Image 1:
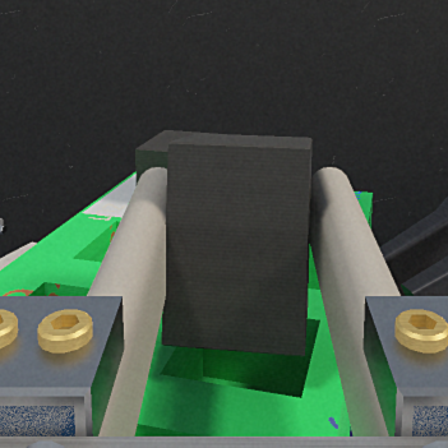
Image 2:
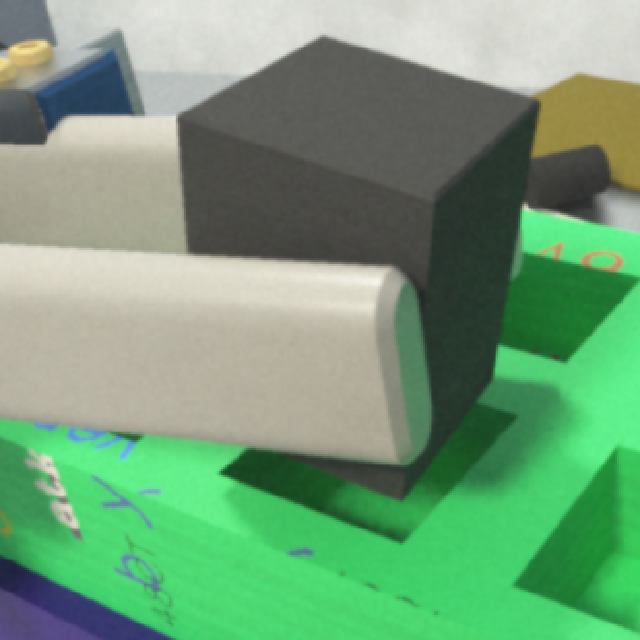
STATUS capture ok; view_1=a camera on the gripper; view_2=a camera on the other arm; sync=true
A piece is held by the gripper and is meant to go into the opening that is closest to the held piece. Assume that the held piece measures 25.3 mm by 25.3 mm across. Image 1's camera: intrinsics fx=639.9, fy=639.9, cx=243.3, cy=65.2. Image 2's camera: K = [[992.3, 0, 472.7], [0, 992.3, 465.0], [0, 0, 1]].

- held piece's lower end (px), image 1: (241, 326)
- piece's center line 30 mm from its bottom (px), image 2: (367, 165)
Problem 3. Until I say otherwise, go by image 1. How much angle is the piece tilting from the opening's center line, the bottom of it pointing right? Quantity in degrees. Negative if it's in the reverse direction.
-1
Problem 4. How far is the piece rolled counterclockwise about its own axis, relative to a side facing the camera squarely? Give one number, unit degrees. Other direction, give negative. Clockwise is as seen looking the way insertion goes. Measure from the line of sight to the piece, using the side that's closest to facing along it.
-7
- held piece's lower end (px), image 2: (354, 401)
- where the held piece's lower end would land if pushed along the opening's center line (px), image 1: (240, 350)
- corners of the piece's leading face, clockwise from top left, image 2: (200, 423), (315, 316), (492, 381), (401, 505)
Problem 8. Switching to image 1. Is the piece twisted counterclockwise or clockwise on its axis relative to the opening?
counterclockwise
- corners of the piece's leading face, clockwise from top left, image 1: (190, 300), (307, 309), (304, 357), (161, 346)
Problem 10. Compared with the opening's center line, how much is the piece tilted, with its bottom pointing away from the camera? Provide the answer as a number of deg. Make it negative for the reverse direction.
-11
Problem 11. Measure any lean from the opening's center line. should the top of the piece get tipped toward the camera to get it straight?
yes
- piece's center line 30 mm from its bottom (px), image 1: (245, 170)
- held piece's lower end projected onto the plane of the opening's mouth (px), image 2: (359, 436)
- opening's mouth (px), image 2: (371, 443)
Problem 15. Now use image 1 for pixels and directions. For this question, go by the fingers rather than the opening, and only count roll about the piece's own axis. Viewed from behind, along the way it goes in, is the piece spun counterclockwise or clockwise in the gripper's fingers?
clockwise
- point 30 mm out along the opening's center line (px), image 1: (247, 199)
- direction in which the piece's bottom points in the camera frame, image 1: [-0.03, 1.00, -0.04]
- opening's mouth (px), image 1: (246, 345)
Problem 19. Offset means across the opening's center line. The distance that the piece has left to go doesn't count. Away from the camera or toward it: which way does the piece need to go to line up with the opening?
away
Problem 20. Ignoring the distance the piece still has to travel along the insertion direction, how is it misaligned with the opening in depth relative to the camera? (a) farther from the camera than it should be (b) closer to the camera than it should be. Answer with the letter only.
b
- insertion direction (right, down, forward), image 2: [0.05, 0.78, 0.62]
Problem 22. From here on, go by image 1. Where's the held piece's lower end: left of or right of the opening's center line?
left
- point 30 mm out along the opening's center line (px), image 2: (339, 209)
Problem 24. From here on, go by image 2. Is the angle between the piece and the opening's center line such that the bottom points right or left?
left
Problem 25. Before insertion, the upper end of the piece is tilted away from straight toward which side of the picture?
Right
